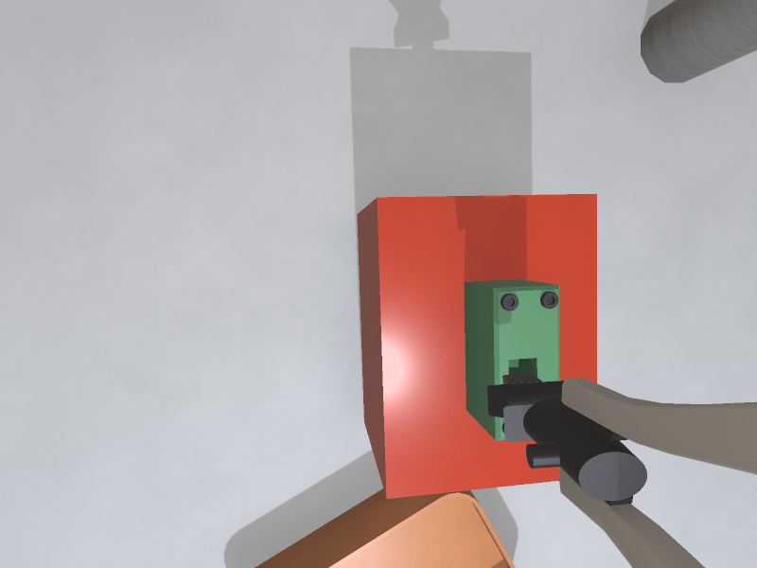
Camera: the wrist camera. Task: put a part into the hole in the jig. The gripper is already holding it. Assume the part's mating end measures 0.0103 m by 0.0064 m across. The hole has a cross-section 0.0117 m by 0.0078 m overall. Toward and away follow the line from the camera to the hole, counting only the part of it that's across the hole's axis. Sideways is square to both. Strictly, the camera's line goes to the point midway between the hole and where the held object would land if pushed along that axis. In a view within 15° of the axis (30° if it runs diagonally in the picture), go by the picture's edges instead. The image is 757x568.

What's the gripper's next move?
Tilt the part's rear end 4.3° toward the top of the picture and 7.2° further from the camera, pivoting on its leading end. Move the part 0.006 m toward the top of the picture and 0.009 m further from the camera. Then guide it straight in.
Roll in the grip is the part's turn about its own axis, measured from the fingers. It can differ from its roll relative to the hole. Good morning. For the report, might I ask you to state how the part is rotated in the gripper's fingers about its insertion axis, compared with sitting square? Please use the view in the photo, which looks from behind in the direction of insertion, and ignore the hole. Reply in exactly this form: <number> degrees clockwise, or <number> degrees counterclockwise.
4.0 degrees counterclockwise
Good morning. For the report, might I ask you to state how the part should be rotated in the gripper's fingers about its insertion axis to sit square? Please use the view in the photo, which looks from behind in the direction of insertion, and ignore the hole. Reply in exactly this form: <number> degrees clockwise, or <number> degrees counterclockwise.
4.0 degrees clockwise
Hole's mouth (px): [523, 368]
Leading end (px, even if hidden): [517, 382]
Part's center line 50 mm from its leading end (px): [577, 441]
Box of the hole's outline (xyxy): [508, 357, 537, 379]
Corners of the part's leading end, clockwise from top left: [502, 375], [531, 373], [532, 390], [503, 392]
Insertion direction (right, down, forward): [-0.14, -0.06, 0.99]
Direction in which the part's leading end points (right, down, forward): [0.01, -0.06, 1.00]
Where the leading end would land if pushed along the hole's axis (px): [496, 369]
